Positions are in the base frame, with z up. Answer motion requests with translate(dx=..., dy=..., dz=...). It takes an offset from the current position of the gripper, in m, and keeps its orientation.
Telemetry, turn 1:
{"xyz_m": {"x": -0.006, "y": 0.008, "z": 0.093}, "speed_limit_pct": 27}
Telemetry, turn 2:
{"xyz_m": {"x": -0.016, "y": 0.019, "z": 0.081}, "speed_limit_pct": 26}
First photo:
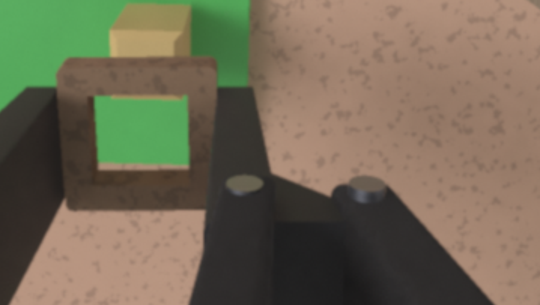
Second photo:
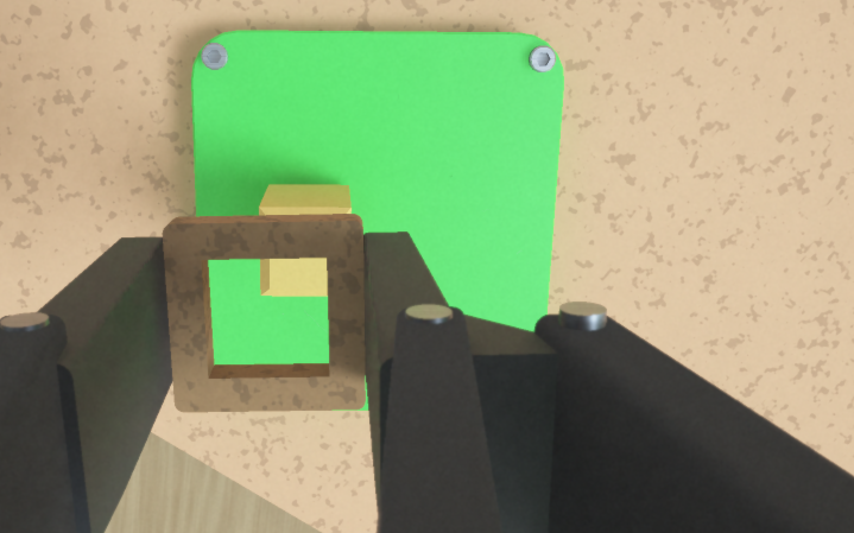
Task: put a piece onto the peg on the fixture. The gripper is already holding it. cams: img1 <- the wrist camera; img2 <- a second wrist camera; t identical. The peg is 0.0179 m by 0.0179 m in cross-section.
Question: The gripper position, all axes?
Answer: {"x": -0.016, "y": 0.019, "z": 0.081}
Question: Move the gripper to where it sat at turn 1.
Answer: translate(dx=0.010, dy=-0.011, dz=0.012)
